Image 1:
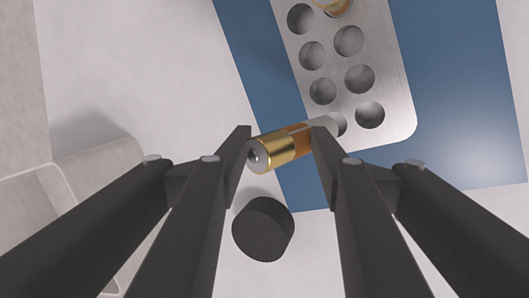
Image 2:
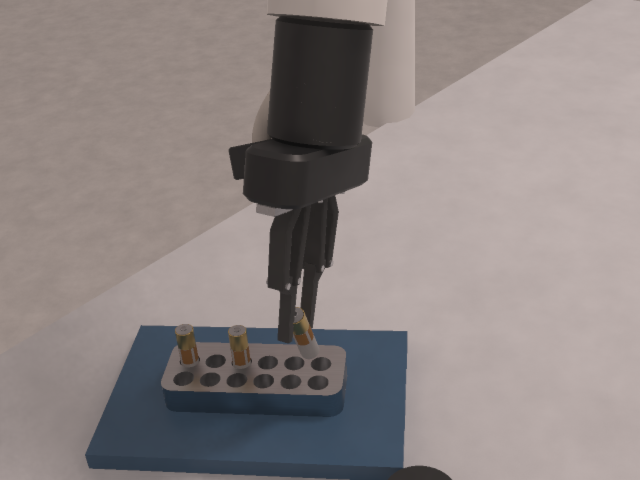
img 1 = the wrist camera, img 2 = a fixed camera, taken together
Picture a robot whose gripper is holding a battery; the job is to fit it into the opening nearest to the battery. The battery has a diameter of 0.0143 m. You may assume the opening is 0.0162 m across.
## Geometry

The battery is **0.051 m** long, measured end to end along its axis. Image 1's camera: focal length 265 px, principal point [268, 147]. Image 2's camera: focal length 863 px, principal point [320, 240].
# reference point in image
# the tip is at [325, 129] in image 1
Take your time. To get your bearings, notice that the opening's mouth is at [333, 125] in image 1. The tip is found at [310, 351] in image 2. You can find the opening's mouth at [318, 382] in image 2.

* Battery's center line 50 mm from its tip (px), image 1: [254, 156]
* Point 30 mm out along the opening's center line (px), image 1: [323, 139]
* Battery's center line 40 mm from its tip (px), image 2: [297, 322]
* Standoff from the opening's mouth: 0.0294 m
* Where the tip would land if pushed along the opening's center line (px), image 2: [312, 380]
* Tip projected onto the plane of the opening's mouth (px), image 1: [334, 117]

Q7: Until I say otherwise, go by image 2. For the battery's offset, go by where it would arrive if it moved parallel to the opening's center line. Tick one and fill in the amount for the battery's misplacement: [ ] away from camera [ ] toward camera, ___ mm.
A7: Away from camera, 2.9 mm

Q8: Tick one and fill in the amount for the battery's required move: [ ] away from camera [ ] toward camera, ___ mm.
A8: Toward camera, 2.9 mm

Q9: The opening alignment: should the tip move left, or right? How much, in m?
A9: Right, 0.0040 m

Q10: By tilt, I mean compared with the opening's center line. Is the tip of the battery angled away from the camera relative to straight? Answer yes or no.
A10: yes

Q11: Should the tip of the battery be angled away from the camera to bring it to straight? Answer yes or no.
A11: no

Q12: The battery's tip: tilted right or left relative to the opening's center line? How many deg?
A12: Right, 10 deg

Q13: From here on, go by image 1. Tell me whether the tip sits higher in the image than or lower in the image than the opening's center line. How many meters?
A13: Higher, 0.0049 m

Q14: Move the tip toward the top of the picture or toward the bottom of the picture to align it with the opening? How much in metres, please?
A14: Down, 0.0049 m
